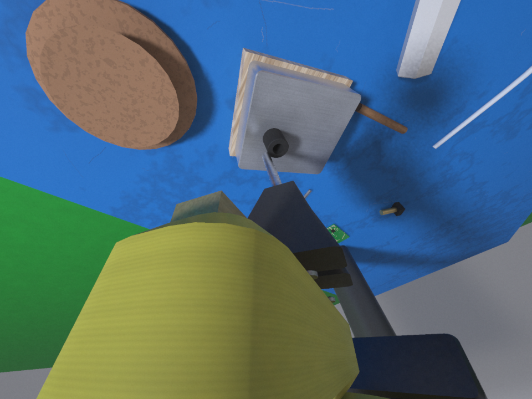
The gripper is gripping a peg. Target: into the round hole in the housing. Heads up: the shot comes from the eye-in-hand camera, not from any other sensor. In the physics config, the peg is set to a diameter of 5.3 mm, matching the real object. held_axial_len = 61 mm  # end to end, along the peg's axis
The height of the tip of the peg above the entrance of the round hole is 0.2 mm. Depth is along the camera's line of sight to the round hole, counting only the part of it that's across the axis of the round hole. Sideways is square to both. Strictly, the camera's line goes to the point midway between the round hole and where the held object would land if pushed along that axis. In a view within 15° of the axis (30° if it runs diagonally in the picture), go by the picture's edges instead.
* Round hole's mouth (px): (278, 148)
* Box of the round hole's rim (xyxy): [272, 143, 283, 153]
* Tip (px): (265, 155)
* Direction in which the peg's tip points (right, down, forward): [-0.21, -0.71, 0.67]
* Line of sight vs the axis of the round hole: 36 deg
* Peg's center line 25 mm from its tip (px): (275, 181)
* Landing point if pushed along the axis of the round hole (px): (265, 155)
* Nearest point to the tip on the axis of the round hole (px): (278, 149)
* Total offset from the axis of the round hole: 0.009 m
